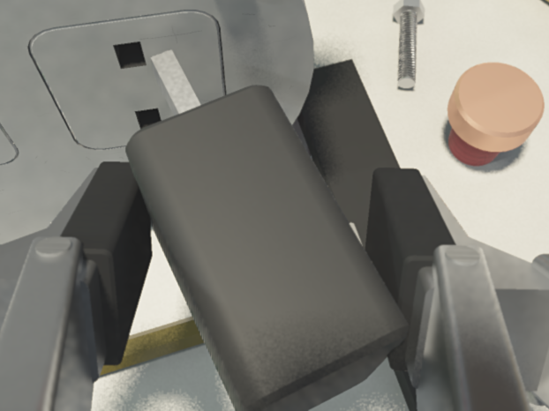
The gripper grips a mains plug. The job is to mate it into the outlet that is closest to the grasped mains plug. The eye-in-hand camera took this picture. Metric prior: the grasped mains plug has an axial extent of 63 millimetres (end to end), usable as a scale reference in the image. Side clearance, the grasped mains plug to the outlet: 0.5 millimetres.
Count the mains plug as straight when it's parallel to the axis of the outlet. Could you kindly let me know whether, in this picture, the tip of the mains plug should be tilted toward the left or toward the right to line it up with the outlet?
The tip should be tilted toward the right.
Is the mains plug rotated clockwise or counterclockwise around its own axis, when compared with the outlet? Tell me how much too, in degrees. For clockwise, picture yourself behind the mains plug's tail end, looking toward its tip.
Clockwise, 1.0 degrees
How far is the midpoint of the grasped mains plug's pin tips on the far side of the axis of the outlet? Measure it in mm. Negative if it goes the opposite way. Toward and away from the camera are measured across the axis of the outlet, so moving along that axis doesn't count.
-1.9
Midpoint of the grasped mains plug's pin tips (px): x=168, y=95
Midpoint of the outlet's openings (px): x=140, y=89
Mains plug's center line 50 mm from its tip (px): x=284, y=322
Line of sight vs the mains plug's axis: 57.3 degrees
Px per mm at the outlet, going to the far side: 2.9
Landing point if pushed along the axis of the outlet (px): x=166, y=81
